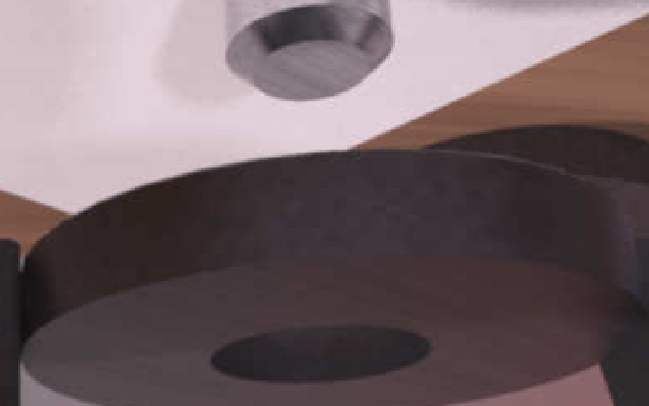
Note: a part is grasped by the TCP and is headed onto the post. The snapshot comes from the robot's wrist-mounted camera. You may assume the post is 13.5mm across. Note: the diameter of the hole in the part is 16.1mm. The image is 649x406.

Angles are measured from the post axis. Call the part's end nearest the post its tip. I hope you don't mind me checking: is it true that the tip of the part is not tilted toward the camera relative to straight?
No

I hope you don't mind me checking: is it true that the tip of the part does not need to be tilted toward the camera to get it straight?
Yes

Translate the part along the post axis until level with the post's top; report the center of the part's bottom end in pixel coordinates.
[294, 71]

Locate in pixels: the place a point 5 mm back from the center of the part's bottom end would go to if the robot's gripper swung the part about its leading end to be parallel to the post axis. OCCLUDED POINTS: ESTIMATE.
[317, 332]

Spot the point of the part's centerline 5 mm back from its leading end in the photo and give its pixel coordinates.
[317, 333]

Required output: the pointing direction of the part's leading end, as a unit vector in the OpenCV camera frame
[-0.01, -0.94, 0.33]

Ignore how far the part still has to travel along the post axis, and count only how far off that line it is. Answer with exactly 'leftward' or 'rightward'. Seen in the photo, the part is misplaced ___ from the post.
leftward

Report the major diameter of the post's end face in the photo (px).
120

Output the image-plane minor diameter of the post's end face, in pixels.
59

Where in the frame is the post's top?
[310, 72]

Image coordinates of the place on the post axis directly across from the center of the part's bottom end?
[328, 270]

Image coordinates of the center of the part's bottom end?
[311, 269]

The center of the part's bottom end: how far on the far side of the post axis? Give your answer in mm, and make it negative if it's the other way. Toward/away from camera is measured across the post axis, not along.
-0.5

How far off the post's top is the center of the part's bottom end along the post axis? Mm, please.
17.3 mm

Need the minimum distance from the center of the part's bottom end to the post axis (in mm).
1.3
